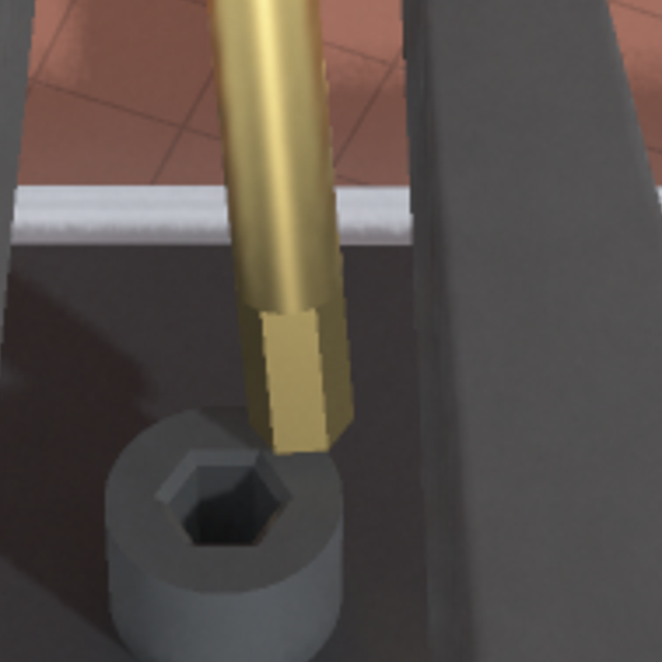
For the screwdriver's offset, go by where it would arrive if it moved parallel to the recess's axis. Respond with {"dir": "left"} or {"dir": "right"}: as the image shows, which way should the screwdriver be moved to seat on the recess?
{"dir": "left"}
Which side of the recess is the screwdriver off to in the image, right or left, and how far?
Right, 4.3 mm
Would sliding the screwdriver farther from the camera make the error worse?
Yes
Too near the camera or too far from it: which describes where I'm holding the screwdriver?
Too far from it.
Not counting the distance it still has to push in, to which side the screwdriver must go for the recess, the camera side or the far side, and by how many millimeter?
To the camera side, 4.4 mm.
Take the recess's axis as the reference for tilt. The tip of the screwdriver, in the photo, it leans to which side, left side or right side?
right
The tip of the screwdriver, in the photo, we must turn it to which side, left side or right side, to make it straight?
left
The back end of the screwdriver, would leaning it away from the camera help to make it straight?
No
